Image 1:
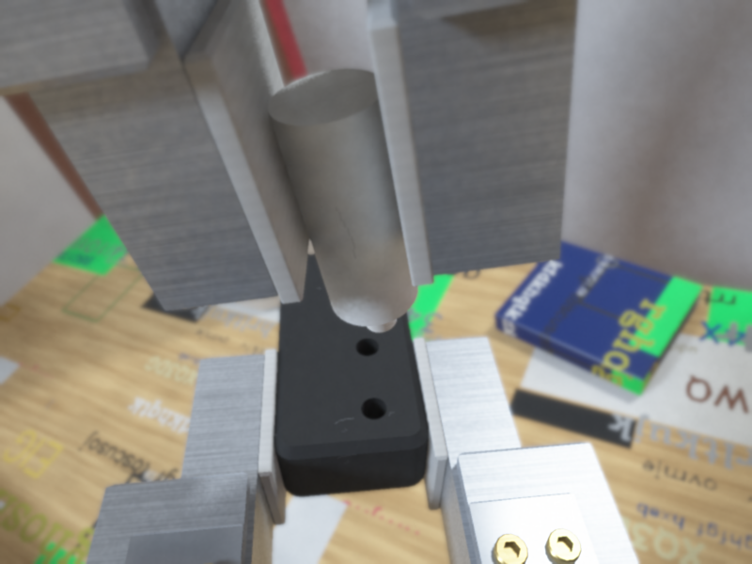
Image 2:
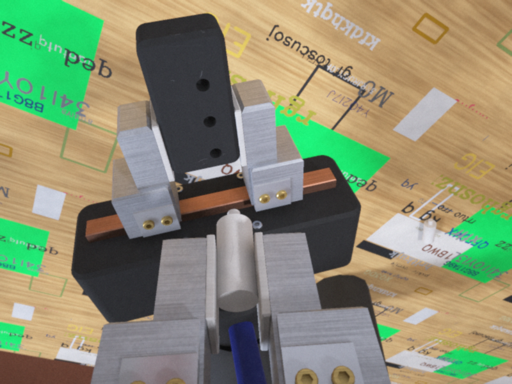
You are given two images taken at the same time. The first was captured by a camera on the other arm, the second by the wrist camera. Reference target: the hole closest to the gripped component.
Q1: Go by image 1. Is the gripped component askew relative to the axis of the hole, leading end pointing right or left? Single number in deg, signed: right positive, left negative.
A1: 9

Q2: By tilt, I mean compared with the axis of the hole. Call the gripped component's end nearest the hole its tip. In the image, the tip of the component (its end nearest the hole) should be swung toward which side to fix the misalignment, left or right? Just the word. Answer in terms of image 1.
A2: left

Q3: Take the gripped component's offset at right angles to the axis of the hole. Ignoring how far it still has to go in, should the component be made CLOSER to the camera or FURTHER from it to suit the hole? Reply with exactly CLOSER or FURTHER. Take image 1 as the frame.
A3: FURTHER

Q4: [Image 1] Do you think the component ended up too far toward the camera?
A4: Yes
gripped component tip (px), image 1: [381, 320]
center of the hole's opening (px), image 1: [373, 408]
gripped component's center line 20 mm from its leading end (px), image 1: [354, 210]
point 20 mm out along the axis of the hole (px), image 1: [372, 337]
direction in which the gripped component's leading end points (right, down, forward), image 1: [0.17, 0.71, 0.68]
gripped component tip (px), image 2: [233, 213]
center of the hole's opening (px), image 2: [215, 153]
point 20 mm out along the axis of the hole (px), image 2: [224, 186]
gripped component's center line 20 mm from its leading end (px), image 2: [235, 259]
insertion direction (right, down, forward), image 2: [-0.23, -0.67, 0.70]
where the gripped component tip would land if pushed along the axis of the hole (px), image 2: [219, 162]
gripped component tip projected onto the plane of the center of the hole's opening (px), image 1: [381, 431]
